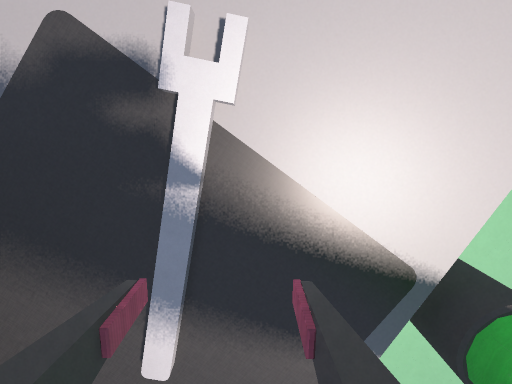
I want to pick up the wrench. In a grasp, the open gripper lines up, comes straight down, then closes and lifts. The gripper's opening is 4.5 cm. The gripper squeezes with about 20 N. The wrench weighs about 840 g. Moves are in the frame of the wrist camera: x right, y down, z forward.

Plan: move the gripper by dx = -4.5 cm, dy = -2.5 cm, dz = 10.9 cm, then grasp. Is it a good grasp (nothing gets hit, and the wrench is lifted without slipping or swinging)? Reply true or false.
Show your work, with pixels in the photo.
Open fingertips: (143, 199) and (207, 200)
Their height above the table: 2.1 cm
Way in: clear.
Between the pads: nothing. They close 0.7 cm short of it.
Answer: false

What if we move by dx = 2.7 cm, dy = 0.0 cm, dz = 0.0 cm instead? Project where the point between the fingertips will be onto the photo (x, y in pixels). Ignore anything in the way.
(306, 289)

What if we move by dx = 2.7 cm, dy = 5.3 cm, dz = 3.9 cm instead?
(290, 376)

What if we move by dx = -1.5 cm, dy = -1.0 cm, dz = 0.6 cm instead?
(178, 254)

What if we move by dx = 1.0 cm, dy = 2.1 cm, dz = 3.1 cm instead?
(252, 313)

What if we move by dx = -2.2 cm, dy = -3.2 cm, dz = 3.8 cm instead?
(181, 188)

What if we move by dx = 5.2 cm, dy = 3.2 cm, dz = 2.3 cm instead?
(361, 351)
